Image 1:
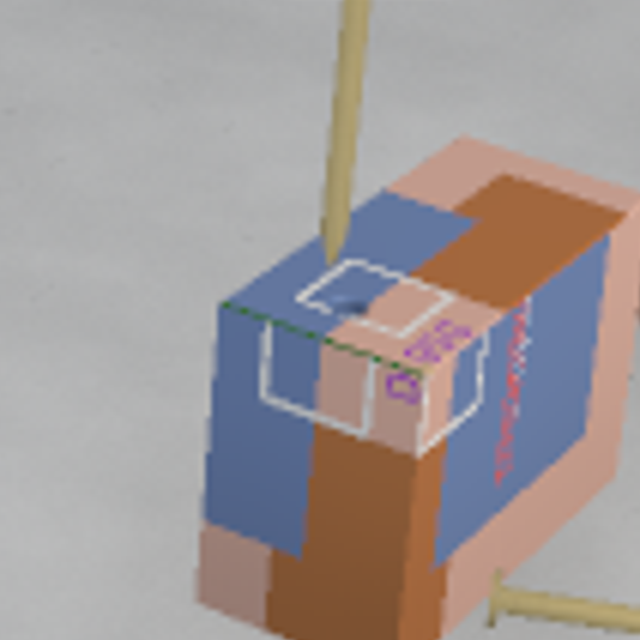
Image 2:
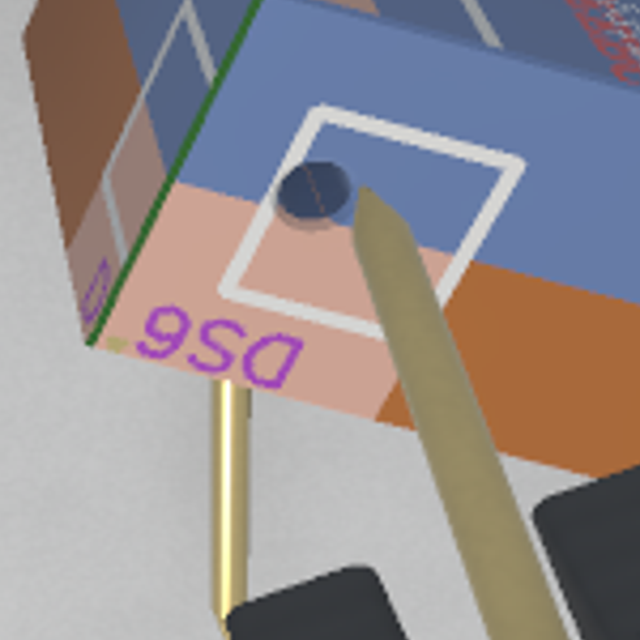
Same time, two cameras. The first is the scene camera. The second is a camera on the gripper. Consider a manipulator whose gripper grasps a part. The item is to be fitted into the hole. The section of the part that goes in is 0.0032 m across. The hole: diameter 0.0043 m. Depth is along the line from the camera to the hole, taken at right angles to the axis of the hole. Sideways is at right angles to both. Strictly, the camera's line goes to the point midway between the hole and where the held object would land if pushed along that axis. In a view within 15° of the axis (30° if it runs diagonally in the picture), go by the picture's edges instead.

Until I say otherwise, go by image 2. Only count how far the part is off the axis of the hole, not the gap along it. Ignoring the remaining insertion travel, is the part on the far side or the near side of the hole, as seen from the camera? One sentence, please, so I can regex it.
It is on the near side.

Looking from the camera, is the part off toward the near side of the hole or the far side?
Near side

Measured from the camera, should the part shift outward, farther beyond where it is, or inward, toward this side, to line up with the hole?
Outward

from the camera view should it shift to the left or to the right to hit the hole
to the left

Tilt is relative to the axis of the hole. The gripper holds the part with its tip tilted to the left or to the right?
The tip is tilted to the right.

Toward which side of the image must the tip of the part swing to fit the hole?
Left
